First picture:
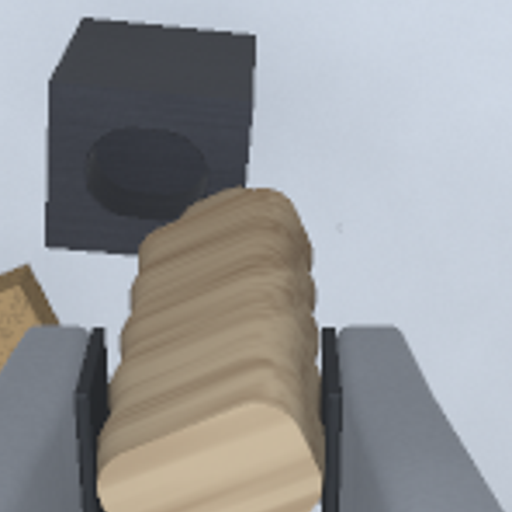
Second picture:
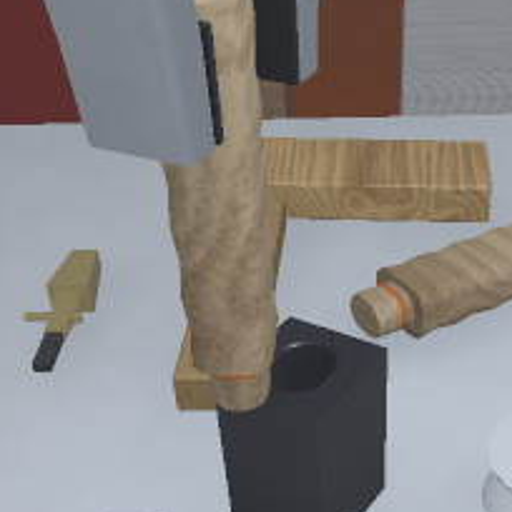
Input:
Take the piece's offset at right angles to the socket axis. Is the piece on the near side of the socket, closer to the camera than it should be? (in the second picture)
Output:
Yes
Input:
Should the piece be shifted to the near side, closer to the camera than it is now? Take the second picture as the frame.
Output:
No
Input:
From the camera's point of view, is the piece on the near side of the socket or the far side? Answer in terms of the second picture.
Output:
The near side.
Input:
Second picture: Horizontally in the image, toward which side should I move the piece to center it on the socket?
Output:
The right.
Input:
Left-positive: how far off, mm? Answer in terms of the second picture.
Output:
13.2 mm
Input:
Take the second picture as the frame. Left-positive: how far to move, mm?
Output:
-13.2 mm
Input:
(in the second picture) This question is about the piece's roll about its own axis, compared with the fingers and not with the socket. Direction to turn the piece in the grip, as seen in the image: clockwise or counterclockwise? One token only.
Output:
clockwise
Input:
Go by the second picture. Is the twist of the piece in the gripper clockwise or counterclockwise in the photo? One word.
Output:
counterclockwise
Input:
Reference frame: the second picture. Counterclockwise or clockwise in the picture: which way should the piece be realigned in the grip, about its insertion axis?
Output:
clockwise
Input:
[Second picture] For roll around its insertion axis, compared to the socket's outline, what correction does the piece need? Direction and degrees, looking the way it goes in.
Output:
Clockwise 29.2°
